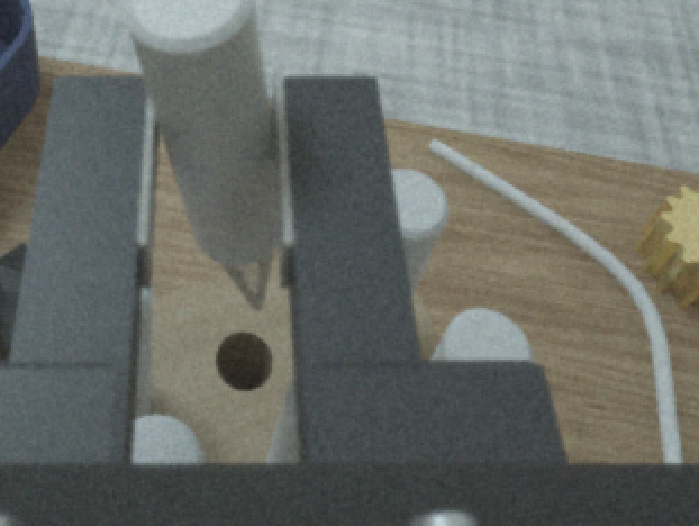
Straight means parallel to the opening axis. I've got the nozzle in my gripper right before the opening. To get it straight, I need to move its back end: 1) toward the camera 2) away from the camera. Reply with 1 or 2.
2

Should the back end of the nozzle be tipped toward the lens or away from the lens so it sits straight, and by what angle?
Away from the lens, 4°

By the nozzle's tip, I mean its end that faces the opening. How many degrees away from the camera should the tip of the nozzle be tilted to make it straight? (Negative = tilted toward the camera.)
-4°

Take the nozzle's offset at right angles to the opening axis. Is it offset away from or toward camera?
Toward

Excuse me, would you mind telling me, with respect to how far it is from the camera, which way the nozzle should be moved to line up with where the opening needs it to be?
Farther from the camera

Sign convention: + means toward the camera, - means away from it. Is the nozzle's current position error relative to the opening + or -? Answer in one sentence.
The error is +.

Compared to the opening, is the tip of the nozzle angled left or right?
Right.

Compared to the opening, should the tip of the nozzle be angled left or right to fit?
Left.

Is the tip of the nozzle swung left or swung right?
It's swung right.
